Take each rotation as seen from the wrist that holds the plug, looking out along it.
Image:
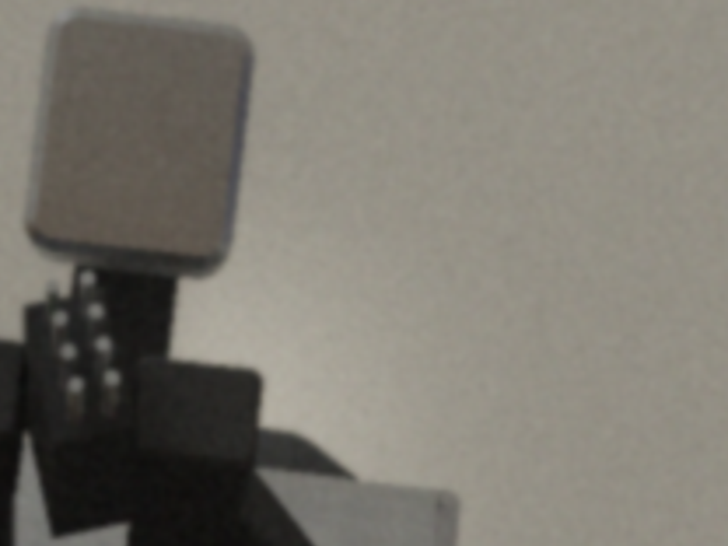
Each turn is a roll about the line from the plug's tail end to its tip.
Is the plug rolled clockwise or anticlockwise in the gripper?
clockwise
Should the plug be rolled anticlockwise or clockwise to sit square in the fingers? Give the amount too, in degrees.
anticlockwise, 19°
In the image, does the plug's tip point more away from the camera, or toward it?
toward
